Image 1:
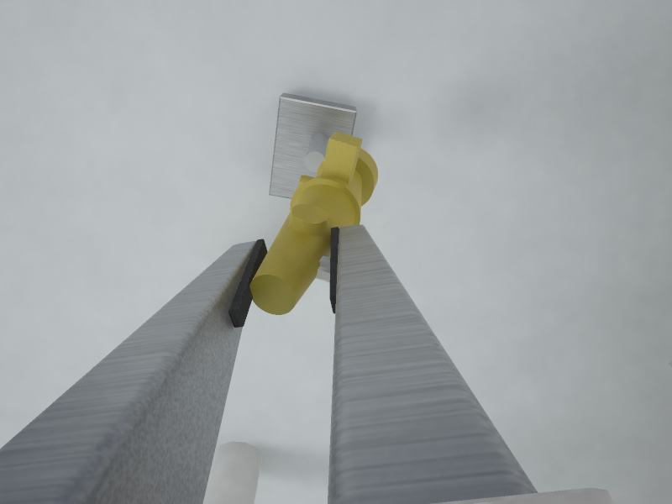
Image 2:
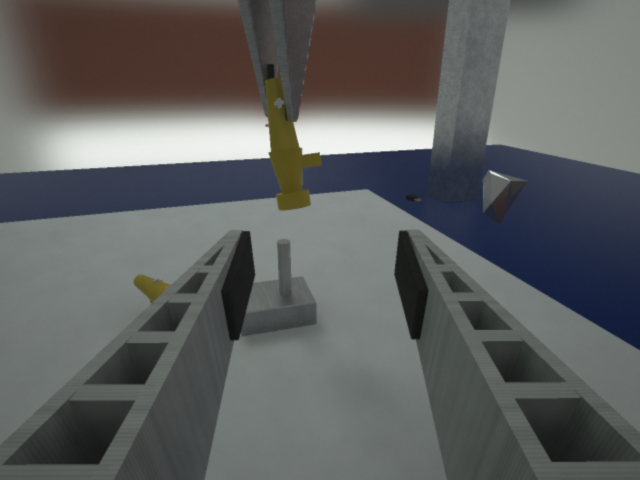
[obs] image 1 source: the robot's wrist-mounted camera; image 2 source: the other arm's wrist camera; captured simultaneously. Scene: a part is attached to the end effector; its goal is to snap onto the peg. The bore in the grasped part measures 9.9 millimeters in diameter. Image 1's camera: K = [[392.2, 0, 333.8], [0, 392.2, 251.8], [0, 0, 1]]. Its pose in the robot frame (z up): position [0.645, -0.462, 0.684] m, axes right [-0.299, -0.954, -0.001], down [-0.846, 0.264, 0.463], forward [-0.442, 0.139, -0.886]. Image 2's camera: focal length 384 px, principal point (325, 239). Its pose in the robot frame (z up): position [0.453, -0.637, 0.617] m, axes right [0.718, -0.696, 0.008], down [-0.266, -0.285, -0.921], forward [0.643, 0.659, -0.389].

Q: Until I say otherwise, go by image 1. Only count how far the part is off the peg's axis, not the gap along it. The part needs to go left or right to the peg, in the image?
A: Left
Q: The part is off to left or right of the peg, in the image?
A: Right
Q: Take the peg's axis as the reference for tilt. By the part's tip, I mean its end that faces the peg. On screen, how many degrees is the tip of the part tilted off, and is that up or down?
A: 3°, up
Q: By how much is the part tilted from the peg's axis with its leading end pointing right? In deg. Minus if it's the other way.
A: 14
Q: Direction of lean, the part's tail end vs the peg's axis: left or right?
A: Left
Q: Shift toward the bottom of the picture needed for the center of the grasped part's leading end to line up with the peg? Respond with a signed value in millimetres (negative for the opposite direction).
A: 3
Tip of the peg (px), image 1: (314, 161)
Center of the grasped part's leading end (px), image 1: (350, 173)
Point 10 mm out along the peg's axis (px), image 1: (313, 168)
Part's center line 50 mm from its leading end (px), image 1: (311, 234)
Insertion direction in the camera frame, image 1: [0.00, -0.46, 0.89]
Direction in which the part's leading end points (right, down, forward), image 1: [0.24, -0.49, 0.83]
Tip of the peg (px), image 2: (283, 241)
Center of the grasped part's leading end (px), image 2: (294, 207)
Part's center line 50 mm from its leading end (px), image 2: (281, 127)
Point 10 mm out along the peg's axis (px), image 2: (283, 228)
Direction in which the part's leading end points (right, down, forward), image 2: [0.15, 0.97, 0.20]
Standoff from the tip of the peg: 29 mm
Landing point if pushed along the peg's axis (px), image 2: (295, 248)
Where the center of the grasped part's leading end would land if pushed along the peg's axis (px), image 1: (347, 154)
